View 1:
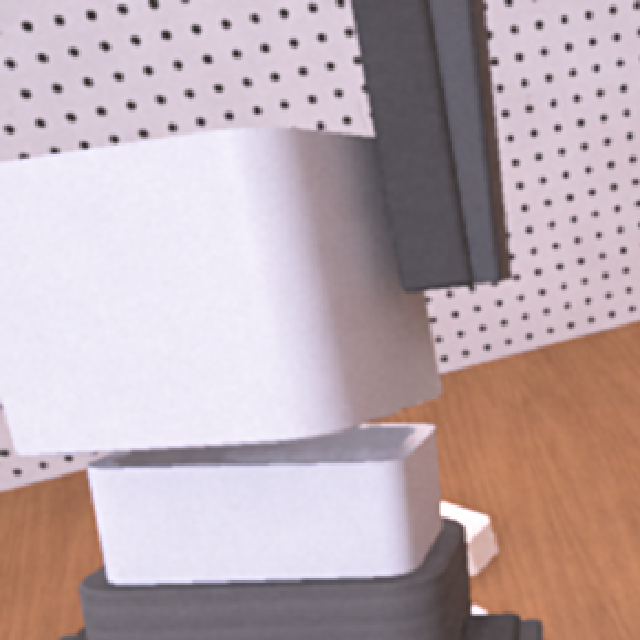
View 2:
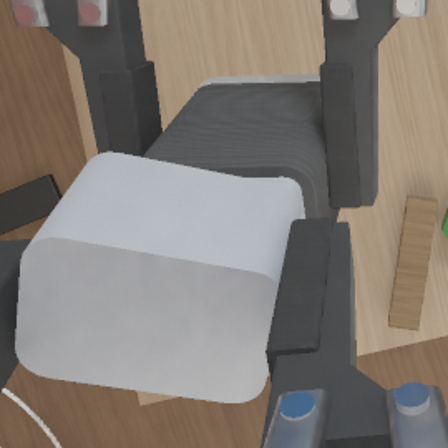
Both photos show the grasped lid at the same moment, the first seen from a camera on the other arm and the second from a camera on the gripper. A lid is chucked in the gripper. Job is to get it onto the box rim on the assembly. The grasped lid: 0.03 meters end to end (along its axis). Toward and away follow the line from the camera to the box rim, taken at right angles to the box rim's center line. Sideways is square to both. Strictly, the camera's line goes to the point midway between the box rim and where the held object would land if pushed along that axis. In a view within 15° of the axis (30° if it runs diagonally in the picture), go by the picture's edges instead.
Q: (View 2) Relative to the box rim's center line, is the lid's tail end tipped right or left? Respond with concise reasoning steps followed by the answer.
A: Leading end at (189, 230)
20 mm back along its center line: (164, 290)
If it were straight, that would be at (153, 289)
The difference has a component of 9.9 px right
At about 5.7 px/mm, that's 9.9 / 5.7 = 1.7 mm
Its tail end leans asin(1.7 / 20) = 5° that way, so its leading end points left
Answer: Right
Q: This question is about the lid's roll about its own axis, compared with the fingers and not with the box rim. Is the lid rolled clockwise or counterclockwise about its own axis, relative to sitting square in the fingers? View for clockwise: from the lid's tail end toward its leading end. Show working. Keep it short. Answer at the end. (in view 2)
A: Across its leading end, its midline runs from (80, 210) to (292, 249)
Square in the fingers, that would run from (82, 238) to (293, 222)
So it's rolled about 18° clockwise
Answer: Clockwise
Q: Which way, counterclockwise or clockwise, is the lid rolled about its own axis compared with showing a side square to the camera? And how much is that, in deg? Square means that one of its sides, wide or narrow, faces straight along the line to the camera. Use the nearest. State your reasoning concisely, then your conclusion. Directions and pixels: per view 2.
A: Across its leading end, its midline runs from (80, 210) to (292, 249)
Square to the camera, that would run from (83, 195) to (287, 263)
So it's rolled about 10° counterclockwise
Answer: 10° counterclockwise
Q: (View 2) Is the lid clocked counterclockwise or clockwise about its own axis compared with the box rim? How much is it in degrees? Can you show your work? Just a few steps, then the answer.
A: Across its leading end, its midline runs from (80, 210) to (292, 249)
Matched to the box rim, that would run from (82, 238) to (293, 222)
So it's rolled about 18° clockwise
Answer: 18° clockwise
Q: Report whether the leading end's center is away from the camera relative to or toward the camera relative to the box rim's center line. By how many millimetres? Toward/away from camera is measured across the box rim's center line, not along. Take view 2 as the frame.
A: 9.2 mm toward
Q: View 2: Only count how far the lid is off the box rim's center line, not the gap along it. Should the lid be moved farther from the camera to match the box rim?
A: Yes
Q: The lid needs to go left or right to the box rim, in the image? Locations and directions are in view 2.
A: Right
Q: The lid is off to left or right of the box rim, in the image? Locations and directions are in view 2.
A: Left
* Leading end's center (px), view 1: (241, 422)
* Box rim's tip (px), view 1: (274, 444)
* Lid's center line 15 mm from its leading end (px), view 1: (212, 293)
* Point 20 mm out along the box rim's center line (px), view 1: (254, 286)
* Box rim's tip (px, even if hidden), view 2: (206, 262)
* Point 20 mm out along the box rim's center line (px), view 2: (175, 321)
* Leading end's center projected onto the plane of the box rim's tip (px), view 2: (196, 217)
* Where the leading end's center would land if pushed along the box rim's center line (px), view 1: (246, 462)
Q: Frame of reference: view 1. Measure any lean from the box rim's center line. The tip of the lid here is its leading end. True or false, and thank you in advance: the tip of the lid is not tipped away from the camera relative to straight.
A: True
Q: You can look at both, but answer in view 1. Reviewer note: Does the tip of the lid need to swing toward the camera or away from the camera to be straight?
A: The tip needs to swing 3° away from the camera.
